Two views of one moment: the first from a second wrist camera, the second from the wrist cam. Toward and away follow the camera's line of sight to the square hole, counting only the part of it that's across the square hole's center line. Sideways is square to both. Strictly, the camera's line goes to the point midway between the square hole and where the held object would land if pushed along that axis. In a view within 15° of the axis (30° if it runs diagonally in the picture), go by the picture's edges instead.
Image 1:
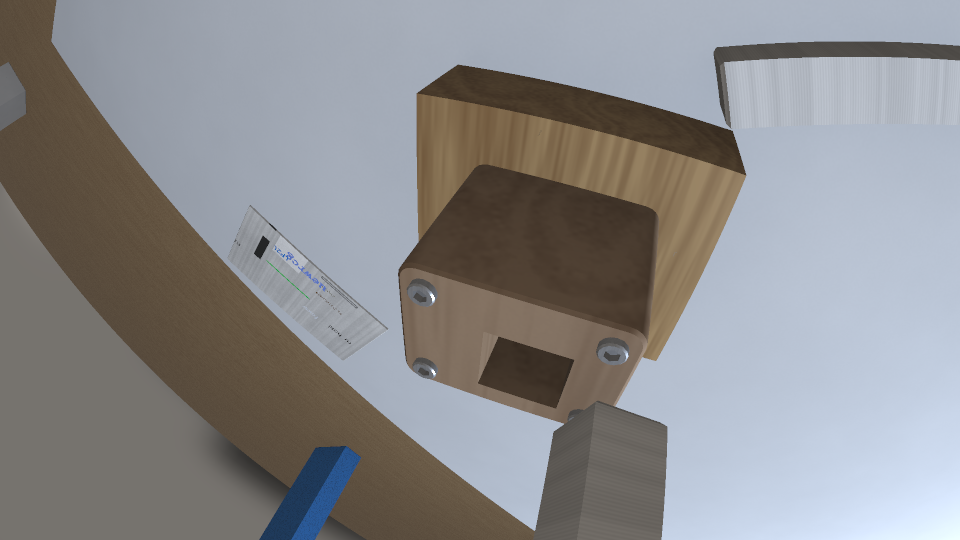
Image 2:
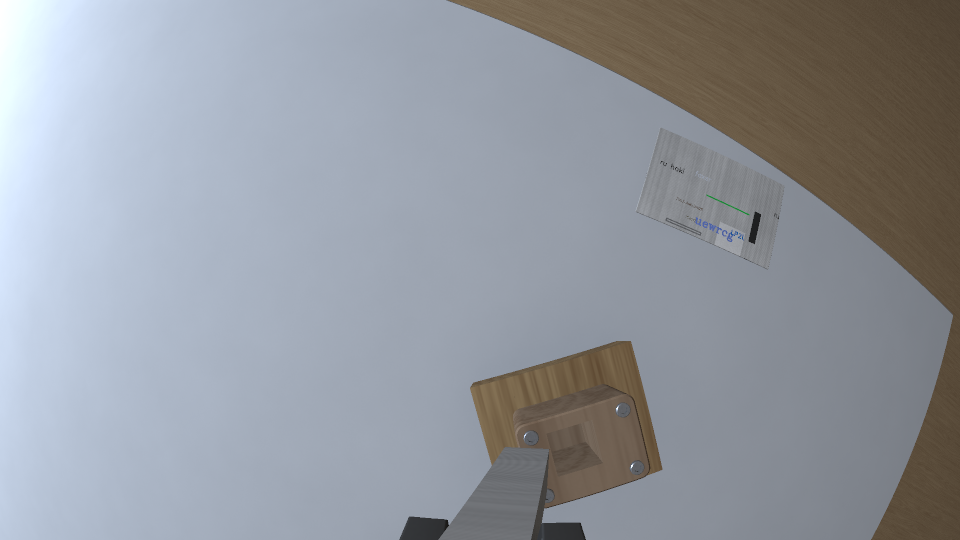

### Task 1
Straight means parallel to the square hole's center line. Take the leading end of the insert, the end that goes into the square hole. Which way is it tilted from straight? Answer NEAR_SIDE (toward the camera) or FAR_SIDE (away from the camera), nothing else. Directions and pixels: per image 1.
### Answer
NEAR_SIDE
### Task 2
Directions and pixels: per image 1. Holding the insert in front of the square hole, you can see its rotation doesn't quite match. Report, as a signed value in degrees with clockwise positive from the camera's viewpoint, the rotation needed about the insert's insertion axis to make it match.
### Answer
-17.2 degrees
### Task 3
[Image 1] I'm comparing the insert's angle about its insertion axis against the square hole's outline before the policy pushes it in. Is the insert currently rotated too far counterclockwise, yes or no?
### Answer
No.
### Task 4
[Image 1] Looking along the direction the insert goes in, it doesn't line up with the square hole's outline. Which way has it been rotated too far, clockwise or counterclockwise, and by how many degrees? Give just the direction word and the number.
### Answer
clockwise 17.2
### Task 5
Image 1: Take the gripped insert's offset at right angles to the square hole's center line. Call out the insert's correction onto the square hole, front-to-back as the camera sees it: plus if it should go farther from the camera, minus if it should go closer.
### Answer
-0.6 mm
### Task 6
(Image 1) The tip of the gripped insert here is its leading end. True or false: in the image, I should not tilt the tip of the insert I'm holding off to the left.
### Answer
True
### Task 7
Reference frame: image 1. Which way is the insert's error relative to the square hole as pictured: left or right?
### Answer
Right
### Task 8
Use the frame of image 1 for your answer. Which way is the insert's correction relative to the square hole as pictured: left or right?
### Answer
Left
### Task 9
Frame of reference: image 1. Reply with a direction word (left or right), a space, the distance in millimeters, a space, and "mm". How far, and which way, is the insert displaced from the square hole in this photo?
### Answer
right 19.0 mm
